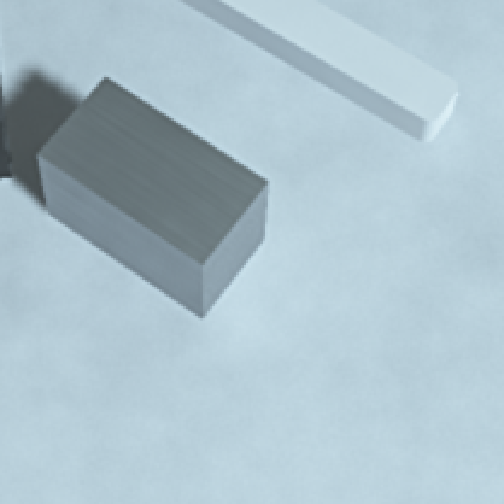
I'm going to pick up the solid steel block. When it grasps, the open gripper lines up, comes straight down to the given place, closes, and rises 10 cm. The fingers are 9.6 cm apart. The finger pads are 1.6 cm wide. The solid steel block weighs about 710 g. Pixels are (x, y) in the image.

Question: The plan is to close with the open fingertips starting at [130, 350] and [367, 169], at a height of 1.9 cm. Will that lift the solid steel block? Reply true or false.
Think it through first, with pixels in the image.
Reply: Way in: clear.
The fingers overlap it by 2.4 cm from their tips.
They meet a corner or a slope.
That's too steep for friction to hold.
Answer: false
